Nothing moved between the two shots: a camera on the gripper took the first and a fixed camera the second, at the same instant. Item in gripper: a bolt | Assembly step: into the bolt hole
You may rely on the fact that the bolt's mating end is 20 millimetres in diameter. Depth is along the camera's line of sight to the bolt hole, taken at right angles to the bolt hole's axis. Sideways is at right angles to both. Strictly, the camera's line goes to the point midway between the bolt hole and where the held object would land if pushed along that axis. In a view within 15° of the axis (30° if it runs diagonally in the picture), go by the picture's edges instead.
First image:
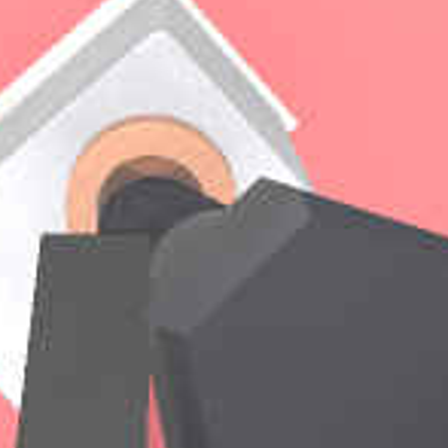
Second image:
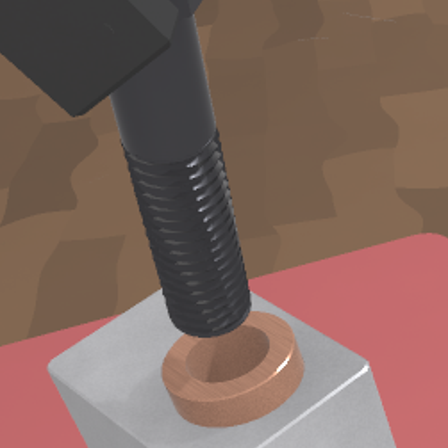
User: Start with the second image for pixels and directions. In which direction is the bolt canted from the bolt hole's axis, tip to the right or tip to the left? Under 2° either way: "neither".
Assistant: left
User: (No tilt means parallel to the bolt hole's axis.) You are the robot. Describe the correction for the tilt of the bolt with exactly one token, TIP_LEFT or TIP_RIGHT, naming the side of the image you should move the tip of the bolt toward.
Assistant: TIP_RIGHT
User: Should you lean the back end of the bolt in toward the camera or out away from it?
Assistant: away
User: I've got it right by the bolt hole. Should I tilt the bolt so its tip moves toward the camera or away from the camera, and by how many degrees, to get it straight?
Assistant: Tip toward the camera, 12°
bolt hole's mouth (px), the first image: (151, 208)
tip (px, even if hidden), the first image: (150, 228)
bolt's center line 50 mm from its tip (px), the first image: (210, 276)
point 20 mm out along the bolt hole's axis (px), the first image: (150, 241)
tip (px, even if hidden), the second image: (210, 308)
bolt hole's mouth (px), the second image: (227, 353)
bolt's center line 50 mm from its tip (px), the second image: (172, 147)
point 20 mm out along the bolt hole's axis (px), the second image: (201, 289)
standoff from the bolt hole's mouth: 14 mm
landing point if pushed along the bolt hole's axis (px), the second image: (228, 353)
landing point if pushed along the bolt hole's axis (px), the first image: (151, 206)
